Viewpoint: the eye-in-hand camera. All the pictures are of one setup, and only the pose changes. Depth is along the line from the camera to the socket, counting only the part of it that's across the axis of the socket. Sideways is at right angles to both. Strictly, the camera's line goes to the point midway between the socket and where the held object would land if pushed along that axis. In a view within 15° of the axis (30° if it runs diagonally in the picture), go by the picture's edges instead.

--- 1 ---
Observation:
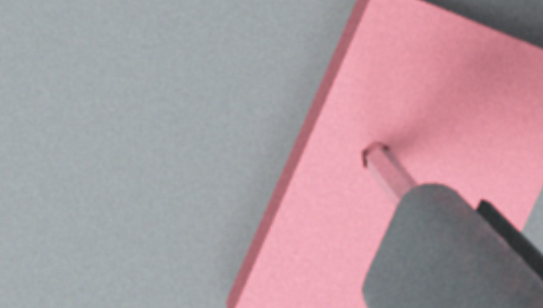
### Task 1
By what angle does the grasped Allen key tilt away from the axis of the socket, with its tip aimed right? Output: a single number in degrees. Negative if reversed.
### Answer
0.0
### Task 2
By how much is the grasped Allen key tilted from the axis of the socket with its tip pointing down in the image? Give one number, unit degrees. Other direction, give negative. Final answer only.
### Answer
0.0
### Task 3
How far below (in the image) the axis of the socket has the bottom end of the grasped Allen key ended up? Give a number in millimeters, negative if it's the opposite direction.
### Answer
0
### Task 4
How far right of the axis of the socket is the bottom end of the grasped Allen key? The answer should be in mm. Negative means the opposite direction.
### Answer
0
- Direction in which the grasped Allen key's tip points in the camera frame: [0.00, -0.16, 0.99]

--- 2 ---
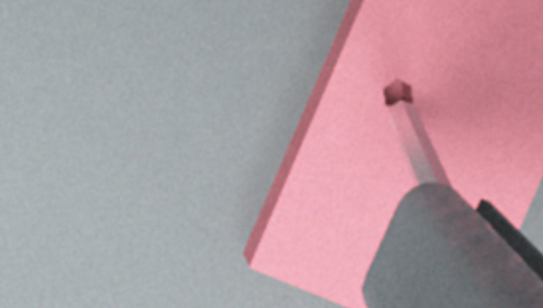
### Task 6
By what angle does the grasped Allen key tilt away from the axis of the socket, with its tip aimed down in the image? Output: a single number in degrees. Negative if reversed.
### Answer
-14.7
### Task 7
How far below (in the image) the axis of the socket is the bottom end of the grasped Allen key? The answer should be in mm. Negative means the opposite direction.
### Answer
+2
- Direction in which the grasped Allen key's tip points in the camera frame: [0.06, -0.31, 0.95]

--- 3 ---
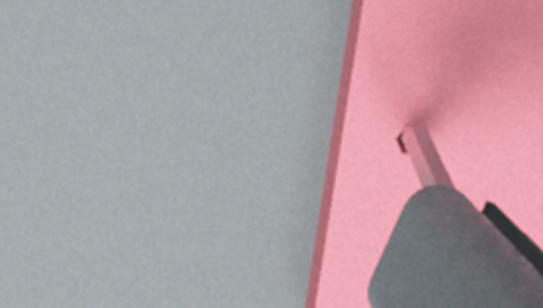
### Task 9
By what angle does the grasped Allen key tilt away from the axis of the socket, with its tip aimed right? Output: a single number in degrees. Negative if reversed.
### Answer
+5.1
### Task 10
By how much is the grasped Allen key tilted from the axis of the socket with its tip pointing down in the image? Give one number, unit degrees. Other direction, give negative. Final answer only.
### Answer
-4.8
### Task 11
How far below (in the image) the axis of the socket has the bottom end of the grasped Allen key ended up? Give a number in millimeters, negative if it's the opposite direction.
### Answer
-1
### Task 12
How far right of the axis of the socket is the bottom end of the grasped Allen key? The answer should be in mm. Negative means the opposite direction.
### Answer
0
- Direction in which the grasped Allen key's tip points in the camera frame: [0.09, -0.24, 0.97]

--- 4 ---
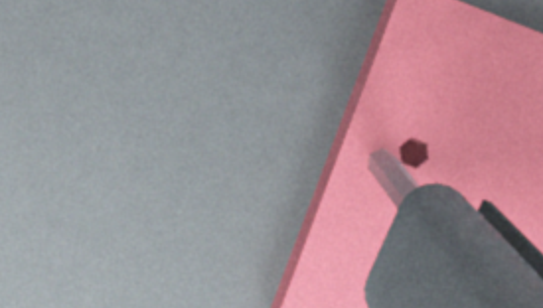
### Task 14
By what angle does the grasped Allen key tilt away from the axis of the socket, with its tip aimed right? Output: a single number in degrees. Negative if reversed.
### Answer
+1.5
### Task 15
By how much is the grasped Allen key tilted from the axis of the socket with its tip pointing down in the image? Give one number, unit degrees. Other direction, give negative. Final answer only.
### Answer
-14.4
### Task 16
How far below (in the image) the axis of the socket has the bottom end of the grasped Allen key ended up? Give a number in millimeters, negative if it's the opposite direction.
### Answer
+1
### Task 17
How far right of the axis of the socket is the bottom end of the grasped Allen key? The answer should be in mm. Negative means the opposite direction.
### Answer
-6
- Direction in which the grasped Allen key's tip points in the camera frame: [0.00, -0.16, 0.99]

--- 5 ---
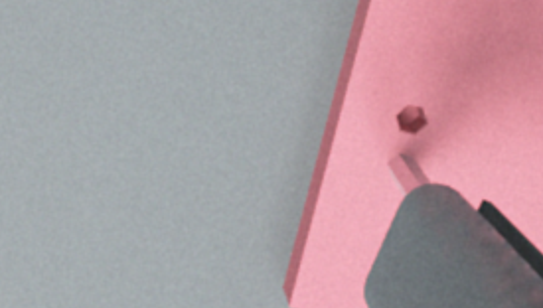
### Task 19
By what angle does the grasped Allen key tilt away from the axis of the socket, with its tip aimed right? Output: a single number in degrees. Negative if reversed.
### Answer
+3.1
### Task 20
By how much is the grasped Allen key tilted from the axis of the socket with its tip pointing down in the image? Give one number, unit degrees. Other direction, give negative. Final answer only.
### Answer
+0.6
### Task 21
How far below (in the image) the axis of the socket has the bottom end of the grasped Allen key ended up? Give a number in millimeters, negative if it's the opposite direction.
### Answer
+8
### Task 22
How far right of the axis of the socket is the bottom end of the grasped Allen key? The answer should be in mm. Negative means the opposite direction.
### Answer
-1
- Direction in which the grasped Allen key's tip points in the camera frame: [0.06, -0.15, 0.99]

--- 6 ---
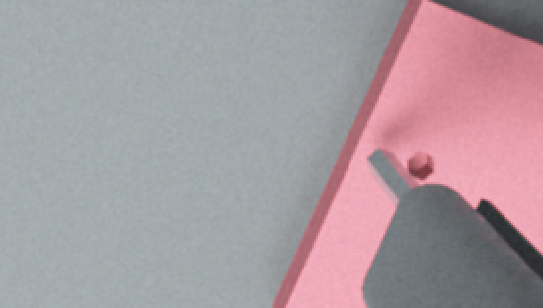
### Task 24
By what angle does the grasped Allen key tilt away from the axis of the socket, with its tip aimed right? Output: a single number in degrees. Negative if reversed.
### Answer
0.0
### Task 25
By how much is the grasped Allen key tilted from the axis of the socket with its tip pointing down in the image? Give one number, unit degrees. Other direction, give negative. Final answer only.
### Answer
0.0
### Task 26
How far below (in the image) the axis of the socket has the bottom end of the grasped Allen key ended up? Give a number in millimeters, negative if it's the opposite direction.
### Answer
-3
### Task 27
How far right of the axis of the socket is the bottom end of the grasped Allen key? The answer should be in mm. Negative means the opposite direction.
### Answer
-9
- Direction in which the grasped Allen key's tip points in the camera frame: [0.00, -0.16, 0.99]

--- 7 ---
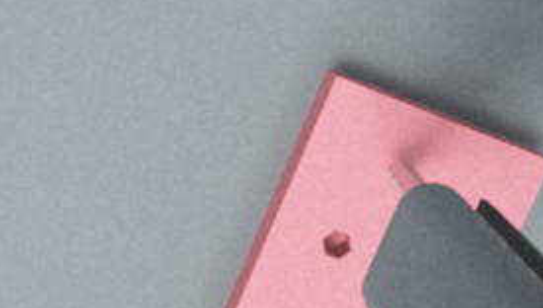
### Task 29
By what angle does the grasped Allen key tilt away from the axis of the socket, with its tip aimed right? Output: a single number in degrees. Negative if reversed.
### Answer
+3.3
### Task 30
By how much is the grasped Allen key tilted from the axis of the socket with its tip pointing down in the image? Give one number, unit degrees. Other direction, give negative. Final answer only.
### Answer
+1.1
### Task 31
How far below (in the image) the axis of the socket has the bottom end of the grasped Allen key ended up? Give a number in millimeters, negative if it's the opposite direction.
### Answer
-14
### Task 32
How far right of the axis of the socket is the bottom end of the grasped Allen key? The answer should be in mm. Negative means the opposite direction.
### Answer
+9
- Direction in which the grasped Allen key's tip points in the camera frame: [0.06, -0.13, 0.99]

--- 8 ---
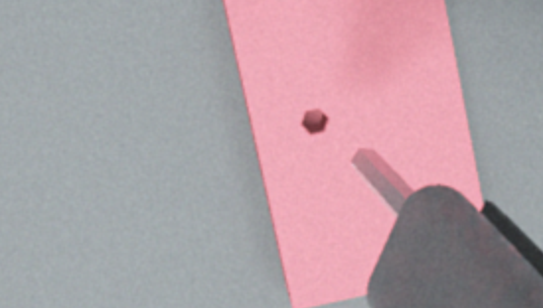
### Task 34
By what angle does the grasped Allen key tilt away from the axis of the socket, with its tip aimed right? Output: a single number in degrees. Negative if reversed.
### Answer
-2.8
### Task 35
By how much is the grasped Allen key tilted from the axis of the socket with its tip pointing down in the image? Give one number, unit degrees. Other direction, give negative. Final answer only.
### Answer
+0.7
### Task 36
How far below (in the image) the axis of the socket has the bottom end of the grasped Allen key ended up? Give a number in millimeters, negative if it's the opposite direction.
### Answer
0
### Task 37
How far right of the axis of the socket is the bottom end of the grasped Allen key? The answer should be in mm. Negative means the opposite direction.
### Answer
+4
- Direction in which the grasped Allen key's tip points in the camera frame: [-0.05, -0.16, 0.99]
